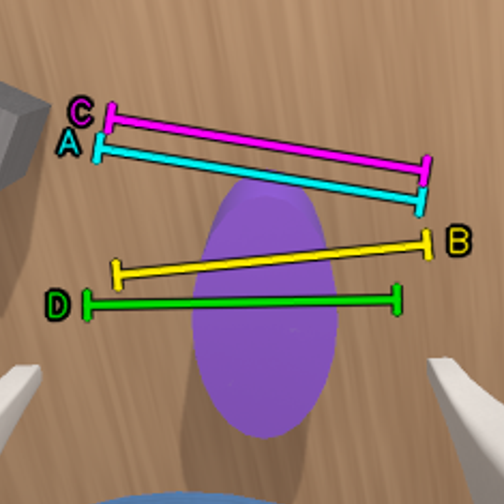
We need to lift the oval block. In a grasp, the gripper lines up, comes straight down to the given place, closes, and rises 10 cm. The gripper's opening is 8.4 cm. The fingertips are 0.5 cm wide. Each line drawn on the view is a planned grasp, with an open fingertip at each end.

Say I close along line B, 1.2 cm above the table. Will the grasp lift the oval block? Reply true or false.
true
